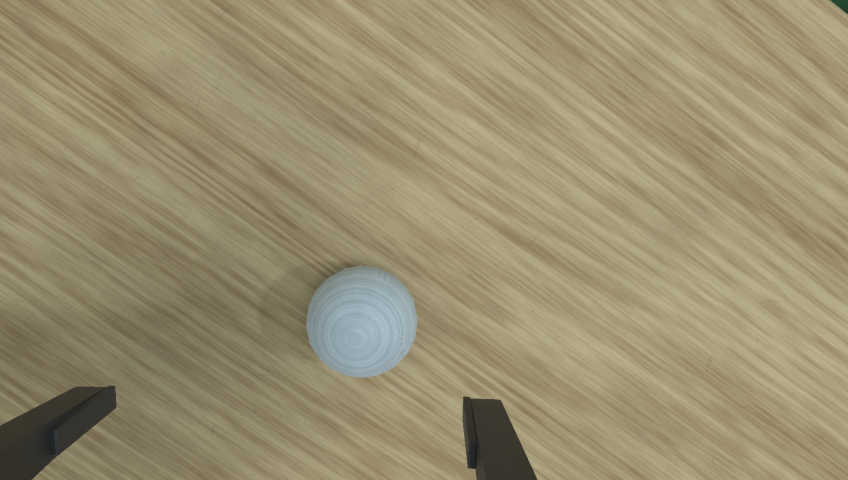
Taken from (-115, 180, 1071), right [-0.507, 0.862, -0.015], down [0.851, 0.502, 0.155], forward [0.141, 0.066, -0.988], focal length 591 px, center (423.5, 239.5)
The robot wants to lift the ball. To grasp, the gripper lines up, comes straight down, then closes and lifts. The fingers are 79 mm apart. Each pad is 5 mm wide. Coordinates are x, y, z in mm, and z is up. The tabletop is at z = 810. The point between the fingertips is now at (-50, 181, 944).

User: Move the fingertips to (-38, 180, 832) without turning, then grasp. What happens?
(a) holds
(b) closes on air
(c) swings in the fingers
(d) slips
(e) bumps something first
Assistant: a

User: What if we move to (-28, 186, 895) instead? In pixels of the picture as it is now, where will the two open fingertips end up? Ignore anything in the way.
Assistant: (184, 395) and (434, 403)

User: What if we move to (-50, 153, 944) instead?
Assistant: (5, 336) and (355, 346)

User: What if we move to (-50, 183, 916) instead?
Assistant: (177, 357) and (463, 366)

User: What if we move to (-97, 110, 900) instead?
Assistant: (45, 74) and (324, 81)
